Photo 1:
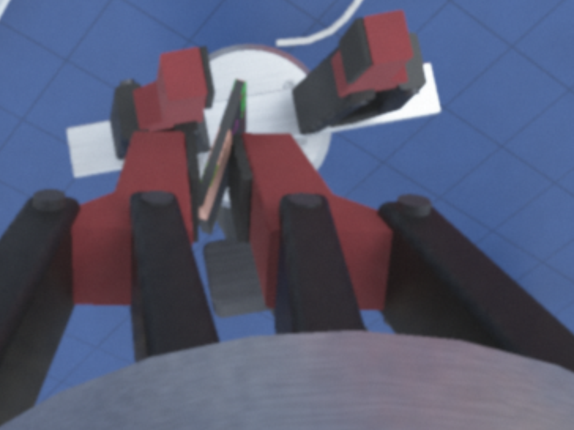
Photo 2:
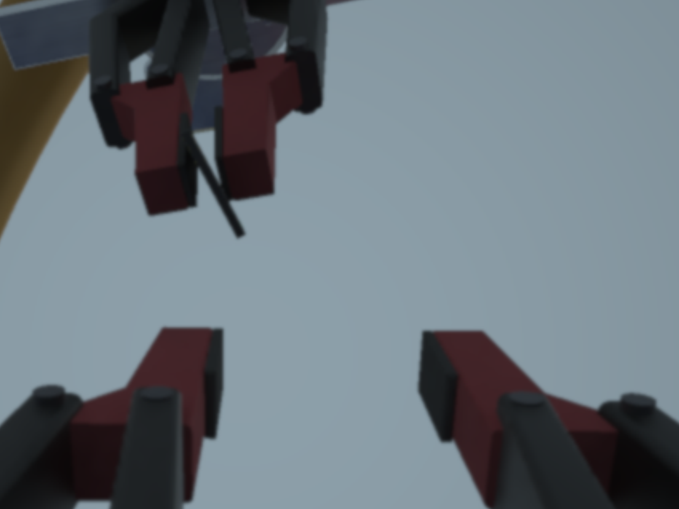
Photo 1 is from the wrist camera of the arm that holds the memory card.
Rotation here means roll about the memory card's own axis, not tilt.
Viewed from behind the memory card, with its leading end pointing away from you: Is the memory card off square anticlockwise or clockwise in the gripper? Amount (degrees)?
18 deg clockwise
